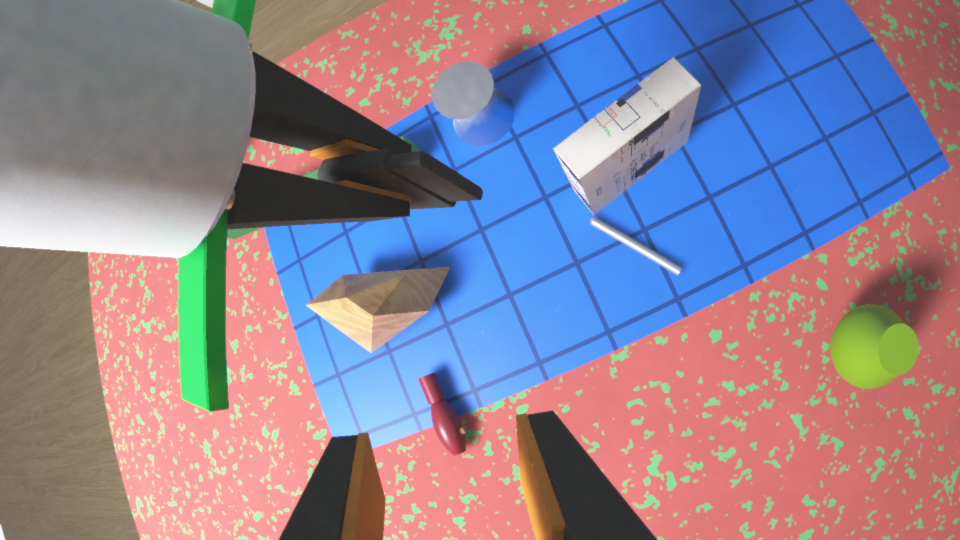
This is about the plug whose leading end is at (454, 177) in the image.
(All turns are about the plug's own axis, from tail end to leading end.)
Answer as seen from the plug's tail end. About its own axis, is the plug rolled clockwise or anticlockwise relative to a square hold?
anticlockwise
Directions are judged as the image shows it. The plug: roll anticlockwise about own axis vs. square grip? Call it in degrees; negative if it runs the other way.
-8.5
